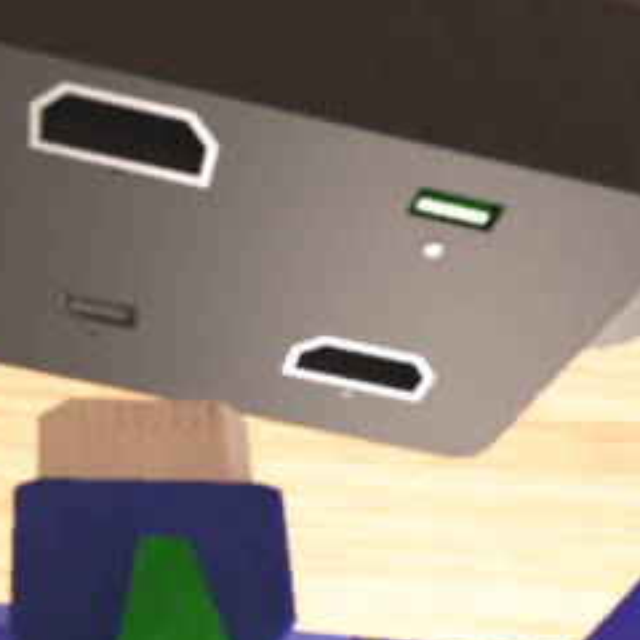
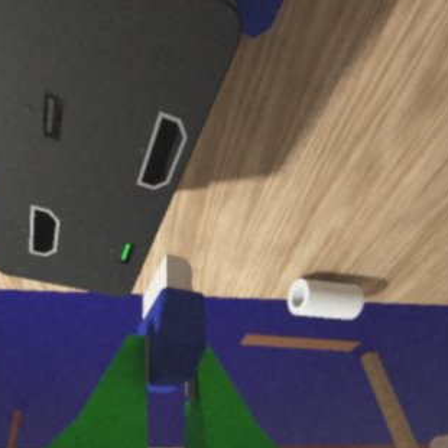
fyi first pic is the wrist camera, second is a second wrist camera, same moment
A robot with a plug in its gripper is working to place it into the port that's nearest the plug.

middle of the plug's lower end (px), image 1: (143, 420)
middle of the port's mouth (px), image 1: (123, 133)
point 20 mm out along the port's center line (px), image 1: (99, 243)
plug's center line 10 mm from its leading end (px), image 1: (146, 500)
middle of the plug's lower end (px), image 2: (168, 279)
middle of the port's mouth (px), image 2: (162, 156)
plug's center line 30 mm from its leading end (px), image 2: (167, 381)
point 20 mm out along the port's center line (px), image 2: (164, 192)
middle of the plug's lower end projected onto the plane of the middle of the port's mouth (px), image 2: (162, 182)
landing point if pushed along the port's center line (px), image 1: (193, 128)

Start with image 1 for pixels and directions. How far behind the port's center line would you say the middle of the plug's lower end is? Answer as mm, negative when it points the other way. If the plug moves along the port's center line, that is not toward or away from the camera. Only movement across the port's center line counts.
-3.3

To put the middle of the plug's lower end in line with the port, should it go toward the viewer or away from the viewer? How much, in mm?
away, 3.3 mm

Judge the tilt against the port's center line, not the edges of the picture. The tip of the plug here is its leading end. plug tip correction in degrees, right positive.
10

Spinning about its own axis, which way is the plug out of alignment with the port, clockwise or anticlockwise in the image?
It's out anticlockwise.

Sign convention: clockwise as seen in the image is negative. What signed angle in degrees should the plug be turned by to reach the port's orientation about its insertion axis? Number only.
-3

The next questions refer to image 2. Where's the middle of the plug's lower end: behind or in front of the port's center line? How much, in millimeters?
behind, 9.5 mm

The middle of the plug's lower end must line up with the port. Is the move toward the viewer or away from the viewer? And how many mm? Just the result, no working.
toward, 9.5 mm
